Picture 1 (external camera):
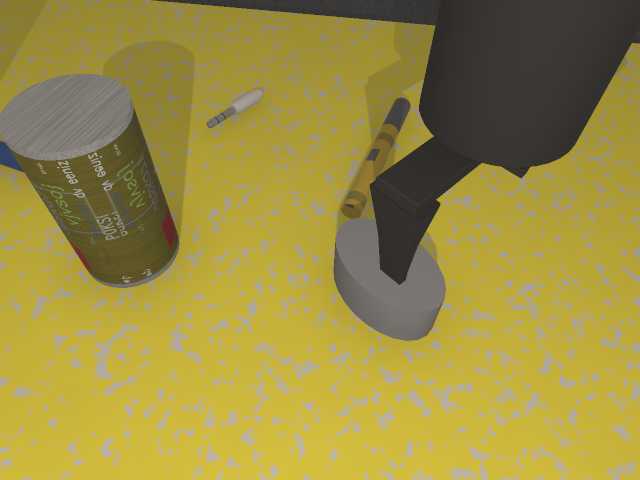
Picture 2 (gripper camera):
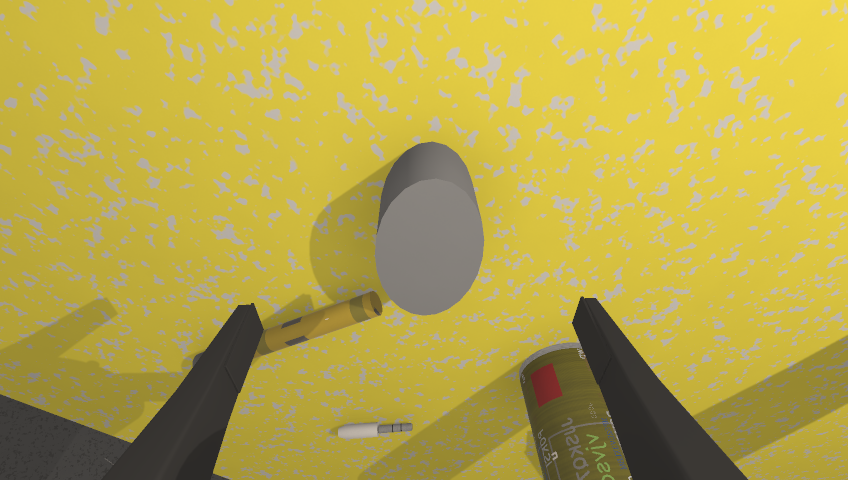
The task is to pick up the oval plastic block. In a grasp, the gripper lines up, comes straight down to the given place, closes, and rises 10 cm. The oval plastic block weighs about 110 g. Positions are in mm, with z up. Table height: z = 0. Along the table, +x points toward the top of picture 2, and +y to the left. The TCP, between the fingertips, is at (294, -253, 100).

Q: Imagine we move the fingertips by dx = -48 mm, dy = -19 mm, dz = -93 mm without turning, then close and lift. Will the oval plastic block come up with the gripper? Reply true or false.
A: true

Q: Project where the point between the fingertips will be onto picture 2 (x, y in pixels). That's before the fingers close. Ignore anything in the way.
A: (451, 245)

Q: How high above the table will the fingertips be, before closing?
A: 7 mm
